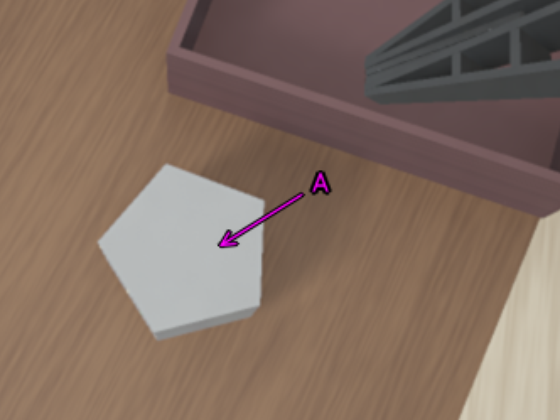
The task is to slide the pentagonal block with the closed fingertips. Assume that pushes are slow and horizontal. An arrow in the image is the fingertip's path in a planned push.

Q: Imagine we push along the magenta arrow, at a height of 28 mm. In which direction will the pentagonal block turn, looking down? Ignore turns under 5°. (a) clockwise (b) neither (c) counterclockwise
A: b
